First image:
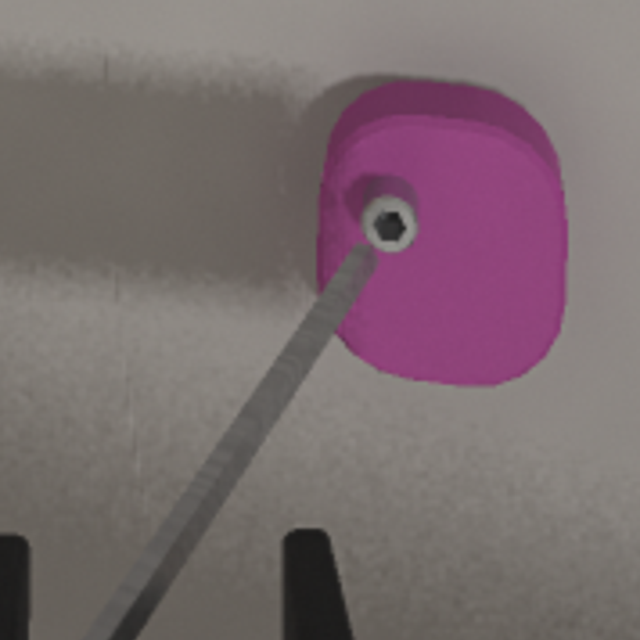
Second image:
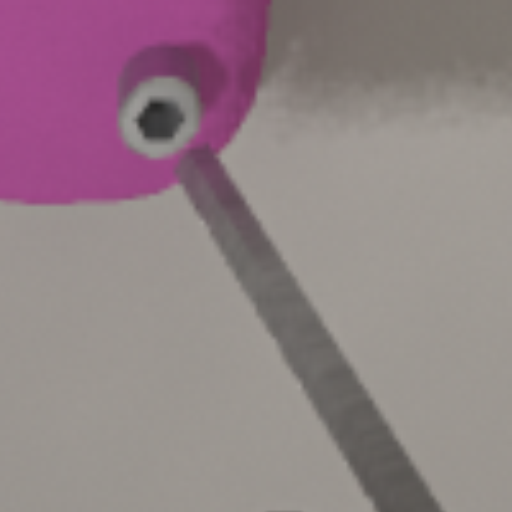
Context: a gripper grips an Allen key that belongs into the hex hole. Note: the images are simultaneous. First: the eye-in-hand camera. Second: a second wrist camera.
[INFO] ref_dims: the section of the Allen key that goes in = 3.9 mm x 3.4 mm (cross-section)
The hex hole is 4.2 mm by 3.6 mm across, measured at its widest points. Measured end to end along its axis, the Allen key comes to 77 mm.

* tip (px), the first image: (365, 257)
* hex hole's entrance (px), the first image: (389, 226)
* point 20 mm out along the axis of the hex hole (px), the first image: (382, 323)
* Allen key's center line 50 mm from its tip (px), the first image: (175, 540)
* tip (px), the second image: (195, 164)
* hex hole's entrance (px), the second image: (160, 119)
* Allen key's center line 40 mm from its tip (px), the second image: (397, 492)
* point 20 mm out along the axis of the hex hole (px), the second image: (169, 266)
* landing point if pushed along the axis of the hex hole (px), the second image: (190, 117)
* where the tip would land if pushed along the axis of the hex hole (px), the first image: (368, 225)
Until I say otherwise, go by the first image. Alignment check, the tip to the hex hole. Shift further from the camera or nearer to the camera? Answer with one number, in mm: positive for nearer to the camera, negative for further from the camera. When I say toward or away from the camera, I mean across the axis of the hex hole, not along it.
+0.3
